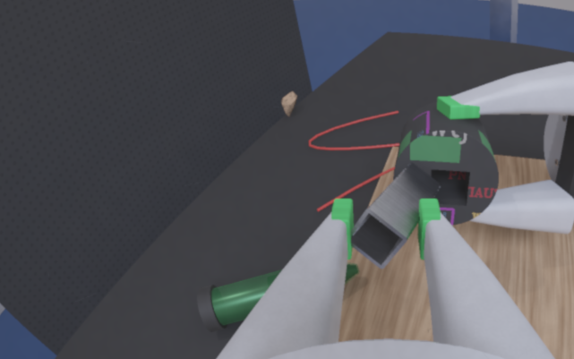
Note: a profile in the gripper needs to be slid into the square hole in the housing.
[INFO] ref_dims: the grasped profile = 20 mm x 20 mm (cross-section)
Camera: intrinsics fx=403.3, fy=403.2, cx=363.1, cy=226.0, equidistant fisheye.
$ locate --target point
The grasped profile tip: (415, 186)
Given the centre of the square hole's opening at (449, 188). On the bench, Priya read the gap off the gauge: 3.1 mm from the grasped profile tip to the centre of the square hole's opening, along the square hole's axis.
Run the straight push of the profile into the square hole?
Not yet. Swing the profile's back end 13.4° right and 5.8° away from the camera, pivoting on its tip. Turn it 31.5° counterclockwise, as seen from its back end. Move the profile 17.7 mm right and 1.9 mm away from the camera. Then guide it straight in.
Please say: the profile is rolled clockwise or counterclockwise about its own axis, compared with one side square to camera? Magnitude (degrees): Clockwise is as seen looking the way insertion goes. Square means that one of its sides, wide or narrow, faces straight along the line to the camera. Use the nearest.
Clockwise, 0.3°
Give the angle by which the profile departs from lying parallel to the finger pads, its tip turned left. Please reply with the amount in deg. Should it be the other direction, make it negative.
-20.1
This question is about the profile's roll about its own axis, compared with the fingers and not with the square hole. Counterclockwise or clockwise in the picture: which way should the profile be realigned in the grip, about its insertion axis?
counterclockwise
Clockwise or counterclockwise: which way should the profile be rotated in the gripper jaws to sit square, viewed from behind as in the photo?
Counterclockwise
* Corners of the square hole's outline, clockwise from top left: (431, 169), (470, 171), (466, 205), (429, 203)
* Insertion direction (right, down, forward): [0.15, -0.54, 0.83]
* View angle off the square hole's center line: 27.6°
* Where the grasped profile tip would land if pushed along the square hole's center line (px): (416, 184)
